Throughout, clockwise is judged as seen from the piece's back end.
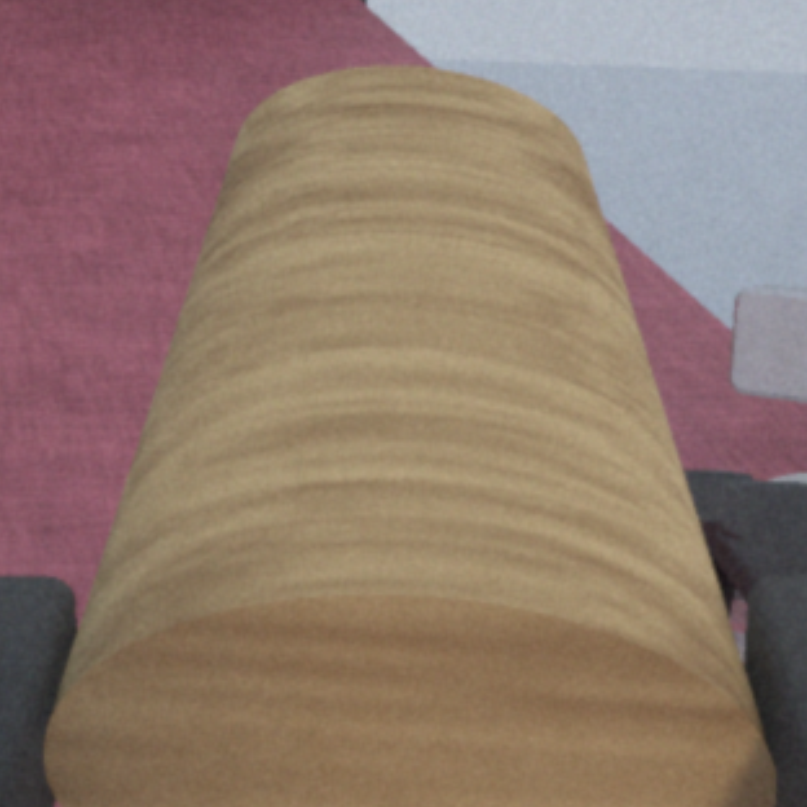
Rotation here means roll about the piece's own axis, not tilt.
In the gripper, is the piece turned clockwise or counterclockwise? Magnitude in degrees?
Clockwise, 5°
